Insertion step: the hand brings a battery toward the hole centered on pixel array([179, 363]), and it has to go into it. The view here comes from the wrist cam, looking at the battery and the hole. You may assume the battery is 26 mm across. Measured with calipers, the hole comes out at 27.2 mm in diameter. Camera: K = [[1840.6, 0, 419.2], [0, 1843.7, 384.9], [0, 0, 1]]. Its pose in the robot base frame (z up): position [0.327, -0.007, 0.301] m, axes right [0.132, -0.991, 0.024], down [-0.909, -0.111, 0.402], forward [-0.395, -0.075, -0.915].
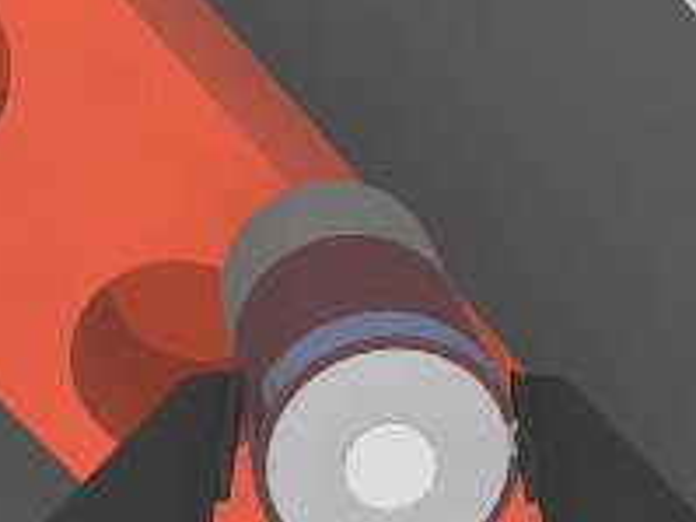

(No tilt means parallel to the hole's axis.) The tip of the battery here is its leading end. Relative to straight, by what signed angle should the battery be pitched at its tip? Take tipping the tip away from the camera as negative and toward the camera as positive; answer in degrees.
+2°
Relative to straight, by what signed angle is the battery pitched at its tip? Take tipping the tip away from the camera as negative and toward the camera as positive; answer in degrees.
-2°
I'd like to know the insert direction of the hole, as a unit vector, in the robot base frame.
[0.00, 0.00, -1.00]
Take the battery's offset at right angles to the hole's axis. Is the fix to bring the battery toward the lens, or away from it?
Away from the lens, 14.8 mm.
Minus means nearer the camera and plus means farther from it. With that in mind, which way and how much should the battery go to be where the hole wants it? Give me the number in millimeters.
+14.8 mm
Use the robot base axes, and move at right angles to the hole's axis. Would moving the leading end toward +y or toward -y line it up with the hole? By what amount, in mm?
+y, 17.2 mm
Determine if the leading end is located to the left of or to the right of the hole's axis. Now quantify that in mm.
right, 16.5 mm
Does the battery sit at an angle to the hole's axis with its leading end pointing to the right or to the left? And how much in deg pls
left, 8°
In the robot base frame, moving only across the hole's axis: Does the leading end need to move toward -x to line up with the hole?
yes
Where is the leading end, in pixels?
[329, 283]
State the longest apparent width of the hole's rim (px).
220 px
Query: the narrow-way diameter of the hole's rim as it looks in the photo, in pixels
199 px
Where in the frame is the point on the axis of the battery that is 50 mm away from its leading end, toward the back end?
[389, 463]
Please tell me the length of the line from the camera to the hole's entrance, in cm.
23.0 cm
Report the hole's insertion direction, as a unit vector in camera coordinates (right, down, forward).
[-0.02, -0.40, 0.92]
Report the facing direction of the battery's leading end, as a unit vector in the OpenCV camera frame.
[-0.16, -0.39, 0.91]
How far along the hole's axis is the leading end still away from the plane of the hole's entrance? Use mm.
3.2 mm
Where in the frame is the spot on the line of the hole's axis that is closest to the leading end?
[177, 373]
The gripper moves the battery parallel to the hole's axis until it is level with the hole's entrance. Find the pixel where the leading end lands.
[330, 273]
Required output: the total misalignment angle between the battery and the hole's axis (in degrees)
8°
